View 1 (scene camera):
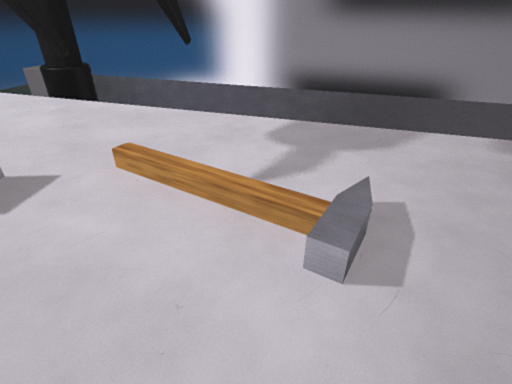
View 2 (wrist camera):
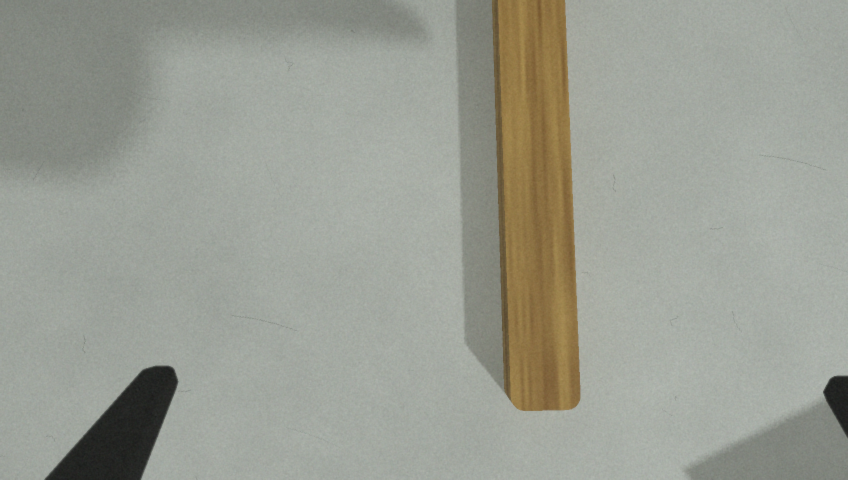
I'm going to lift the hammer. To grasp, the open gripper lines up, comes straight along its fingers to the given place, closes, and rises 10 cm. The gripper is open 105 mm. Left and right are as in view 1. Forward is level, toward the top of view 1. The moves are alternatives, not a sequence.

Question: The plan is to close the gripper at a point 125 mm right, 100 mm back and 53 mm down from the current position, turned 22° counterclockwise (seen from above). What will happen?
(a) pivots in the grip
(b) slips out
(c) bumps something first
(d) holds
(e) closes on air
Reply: e

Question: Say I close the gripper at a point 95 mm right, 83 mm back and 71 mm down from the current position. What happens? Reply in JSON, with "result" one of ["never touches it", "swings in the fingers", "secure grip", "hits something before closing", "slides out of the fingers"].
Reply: {"result": "never touches it"}

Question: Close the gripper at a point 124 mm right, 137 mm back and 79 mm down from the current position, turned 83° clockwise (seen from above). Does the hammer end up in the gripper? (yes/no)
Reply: yes

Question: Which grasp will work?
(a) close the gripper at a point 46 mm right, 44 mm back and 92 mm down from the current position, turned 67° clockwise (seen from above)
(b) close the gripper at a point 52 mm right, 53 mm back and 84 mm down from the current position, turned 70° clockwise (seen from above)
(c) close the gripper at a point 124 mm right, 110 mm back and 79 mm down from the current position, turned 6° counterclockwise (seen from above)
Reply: (c)

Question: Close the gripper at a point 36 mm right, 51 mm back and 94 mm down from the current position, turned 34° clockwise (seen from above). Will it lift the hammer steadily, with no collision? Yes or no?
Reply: No
